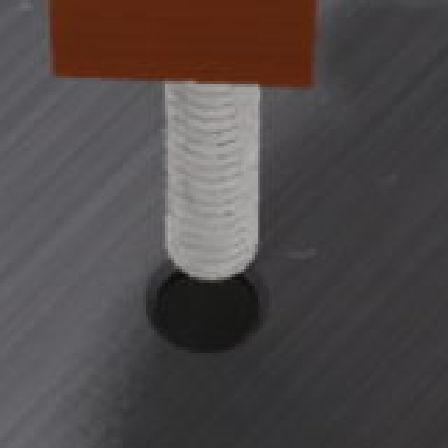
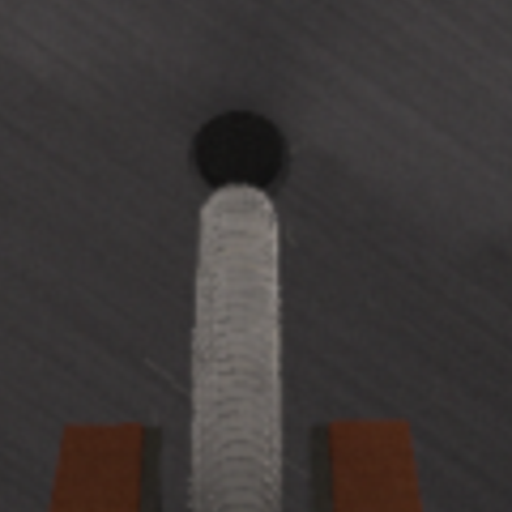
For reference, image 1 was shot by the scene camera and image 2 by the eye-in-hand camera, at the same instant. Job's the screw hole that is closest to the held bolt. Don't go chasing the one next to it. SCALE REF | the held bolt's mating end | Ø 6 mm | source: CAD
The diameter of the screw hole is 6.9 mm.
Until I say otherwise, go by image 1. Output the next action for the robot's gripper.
It's lined up and straight, so push it straight in.
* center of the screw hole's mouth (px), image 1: (206, 300)
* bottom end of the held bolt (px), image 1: (211, 244)
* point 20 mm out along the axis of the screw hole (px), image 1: (206, 120)
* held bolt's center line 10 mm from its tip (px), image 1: (212, 153)
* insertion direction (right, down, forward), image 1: [0.01, 0.60, 0.80]
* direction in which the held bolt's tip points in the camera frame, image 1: [0.01, 0.60, 0.80]
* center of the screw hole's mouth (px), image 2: (239, 160)
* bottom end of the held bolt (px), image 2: (237, 220)
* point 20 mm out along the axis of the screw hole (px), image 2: (238, 340)
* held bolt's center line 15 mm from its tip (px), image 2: (236, 361)
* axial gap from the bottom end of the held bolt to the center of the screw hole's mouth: 6.7 mm
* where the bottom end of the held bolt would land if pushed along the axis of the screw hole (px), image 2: (238, 164)
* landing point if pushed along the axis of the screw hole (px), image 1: (211, 301)
